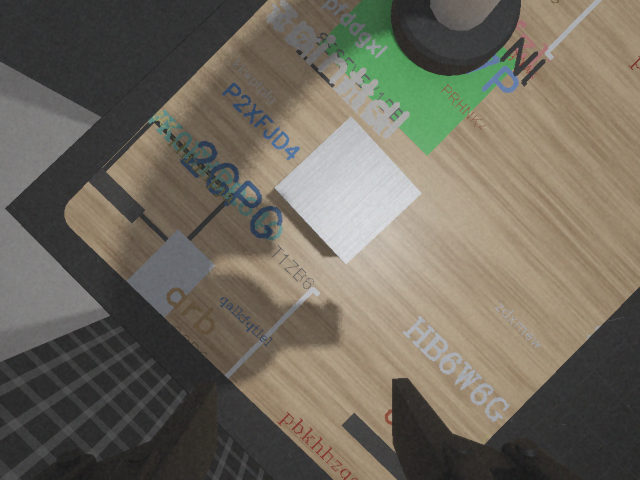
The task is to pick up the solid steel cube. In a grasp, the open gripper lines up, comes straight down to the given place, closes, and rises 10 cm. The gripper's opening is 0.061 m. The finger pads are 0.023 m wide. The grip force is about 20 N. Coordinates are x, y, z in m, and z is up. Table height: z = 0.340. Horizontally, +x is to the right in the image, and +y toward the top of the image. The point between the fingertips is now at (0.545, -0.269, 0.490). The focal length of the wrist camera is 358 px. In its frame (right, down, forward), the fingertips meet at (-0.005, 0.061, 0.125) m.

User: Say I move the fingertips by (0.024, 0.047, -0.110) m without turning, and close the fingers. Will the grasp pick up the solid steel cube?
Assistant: No.
